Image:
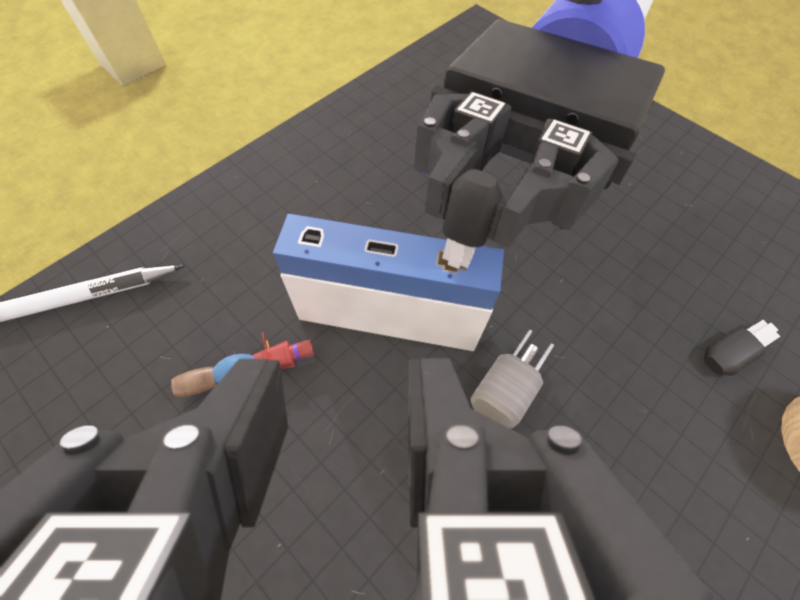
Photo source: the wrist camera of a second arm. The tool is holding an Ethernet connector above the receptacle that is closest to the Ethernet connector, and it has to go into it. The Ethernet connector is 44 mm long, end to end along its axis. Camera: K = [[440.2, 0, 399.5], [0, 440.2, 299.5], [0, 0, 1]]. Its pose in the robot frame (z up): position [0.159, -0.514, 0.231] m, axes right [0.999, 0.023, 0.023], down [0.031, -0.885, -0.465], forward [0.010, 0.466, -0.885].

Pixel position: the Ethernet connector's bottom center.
[457, 258]
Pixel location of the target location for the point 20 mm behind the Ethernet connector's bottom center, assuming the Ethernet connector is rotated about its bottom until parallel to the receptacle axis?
[464, 230]
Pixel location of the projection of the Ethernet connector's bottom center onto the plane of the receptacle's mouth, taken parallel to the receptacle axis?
[456, 260]
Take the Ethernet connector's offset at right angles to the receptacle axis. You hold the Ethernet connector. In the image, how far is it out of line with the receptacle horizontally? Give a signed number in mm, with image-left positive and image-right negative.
-1.9 mm
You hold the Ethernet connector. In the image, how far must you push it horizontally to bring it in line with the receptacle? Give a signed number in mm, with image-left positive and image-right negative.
+1.9 mm
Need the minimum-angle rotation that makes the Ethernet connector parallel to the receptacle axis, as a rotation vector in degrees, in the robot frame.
[7, -3, 0]
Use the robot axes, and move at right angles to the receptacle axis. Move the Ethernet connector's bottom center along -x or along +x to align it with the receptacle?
-x
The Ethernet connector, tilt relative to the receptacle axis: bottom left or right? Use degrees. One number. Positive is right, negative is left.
-2
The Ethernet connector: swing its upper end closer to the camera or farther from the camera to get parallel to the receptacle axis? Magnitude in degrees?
8 degrees closer
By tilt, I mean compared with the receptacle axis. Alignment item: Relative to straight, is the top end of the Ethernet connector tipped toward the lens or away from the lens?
The top end is tipped 8° away from the lens.
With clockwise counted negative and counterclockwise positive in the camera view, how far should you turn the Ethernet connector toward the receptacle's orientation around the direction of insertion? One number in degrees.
+13°
